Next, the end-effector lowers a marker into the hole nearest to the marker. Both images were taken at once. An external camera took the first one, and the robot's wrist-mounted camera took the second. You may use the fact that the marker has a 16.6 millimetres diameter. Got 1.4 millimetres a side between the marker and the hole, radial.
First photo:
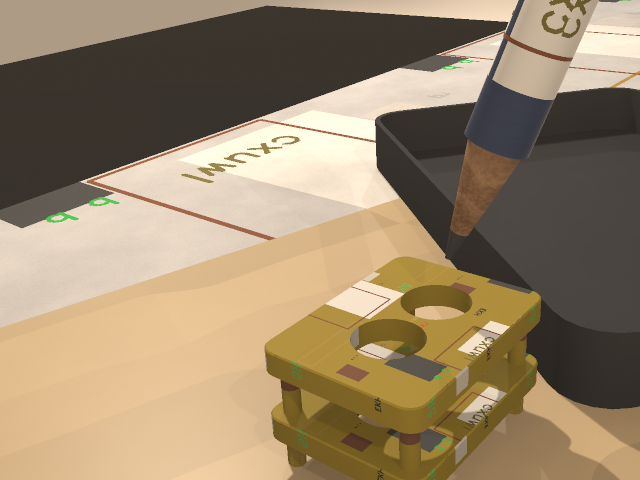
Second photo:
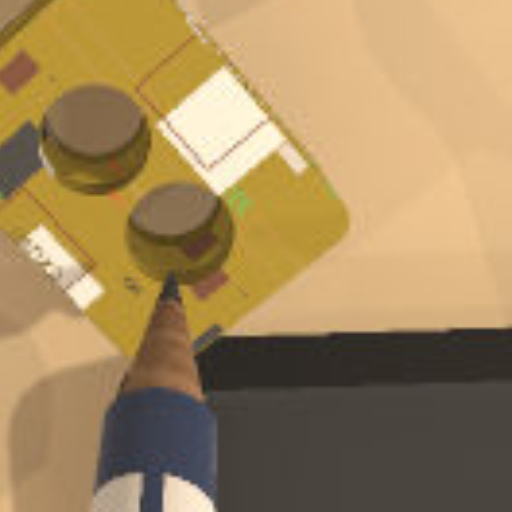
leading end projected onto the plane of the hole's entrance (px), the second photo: [166, 248]
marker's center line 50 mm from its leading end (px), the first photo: [524, 79]
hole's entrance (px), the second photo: [179, 234]
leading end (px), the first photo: [448, 258]
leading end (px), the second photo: [171, 277]
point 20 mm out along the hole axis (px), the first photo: [436, 234]
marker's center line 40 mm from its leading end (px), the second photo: [156, 464]
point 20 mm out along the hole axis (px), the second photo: [188, 276]
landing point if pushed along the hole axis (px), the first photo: [447, 304]
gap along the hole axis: 14 mm
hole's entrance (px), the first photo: [436, 301]

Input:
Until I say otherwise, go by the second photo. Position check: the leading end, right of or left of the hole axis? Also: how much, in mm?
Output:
left, 3 mm
